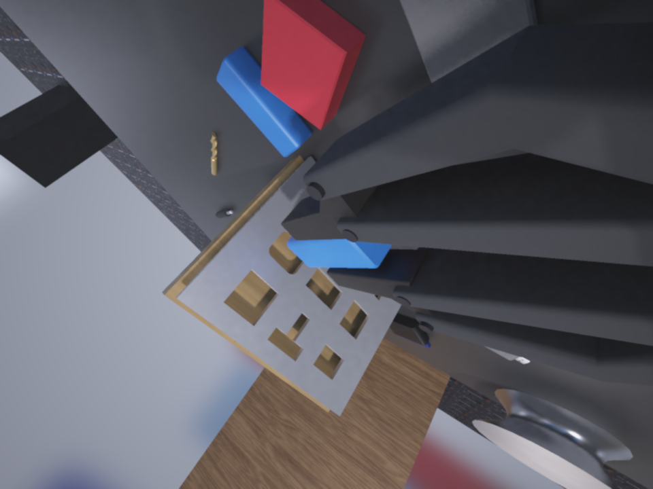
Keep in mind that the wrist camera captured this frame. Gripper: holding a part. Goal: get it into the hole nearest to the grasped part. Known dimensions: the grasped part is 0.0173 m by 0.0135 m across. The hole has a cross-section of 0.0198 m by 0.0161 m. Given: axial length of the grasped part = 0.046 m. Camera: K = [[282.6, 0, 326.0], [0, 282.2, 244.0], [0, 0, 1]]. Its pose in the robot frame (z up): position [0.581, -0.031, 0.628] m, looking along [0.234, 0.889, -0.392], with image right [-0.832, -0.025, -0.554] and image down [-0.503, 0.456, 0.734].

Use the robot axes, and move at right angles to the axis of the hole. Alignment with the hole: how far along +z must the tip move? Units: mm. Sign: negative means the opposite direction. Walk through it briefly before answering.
Move toward the bottom of the picture ≈ 3.5 mm, along [-0.48, 0.44, 0.76]
Move to the far side ≈ -0.4 mm, along [-0.56, 0.51, -0.65]
z: 3.5 × 0.76 + -0.4 × -0.65 = 2.9 mm
So: 2.9
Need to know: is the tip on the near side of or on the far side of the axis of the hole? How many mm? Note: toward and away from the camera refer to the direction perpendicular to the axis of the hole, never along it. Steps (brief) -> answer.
Tip at x=306, y=246, hole at x=289, y=252
Gap along the axis ≈ 15.4 mm
Pushed straight in, it lands at x=290, y=245
Its miss has a component of 0.7 px to the far side
Scale that way ≈ 1.76 px/mm
Offset = 0.7 / 1.76 = 0.4 mm
So: Far side, 0.4 mm
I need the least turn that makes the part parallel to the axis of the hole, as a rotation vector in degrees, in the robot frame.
[0, 0, -5]
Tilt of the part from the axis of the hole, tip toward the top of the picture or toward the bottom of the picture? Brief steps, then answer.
Tip at x=306, y=246
30 mm back along its center line: x=343, y=241
If it were straight, that would be at x=347, y=246
The difference has a component of 4.7 px toward the top of the picture
At about 2.67 px/mm, that's 4.7 / 2.67 = 1.8 mm
Its rear end leans asin(1.8 / 30) = 3° that way, so its tip points toward the bottom of the picture
So: Down
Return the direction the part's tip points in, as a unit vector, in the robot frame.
[0.61, 0.80, 0.00]
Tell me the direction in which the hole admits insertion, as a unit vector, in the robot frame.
[0.67, 0.74, 0.00]
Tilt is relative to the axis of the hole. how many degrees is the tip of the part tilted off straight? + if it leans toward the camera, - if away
-4°
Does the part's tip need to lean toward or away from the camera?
It needs to lean toward the camera.
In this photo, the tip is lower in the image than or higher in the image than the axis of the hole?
Higher
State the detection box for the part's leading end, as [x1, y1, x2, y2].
[286, 225, 324, 266]
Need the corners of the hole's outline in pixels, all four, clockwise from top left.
x=286, y=227, x=310, y=253, x=292, y=277, x=265, y=251
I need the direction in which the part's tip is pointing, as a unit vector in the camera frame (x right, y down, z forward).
[-0.52, 0.06, 0.85]
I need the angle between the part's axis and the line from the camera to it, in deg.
28°
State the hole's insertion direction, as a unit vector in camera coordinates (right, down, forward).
[-0.58, 0.00, 0.82]
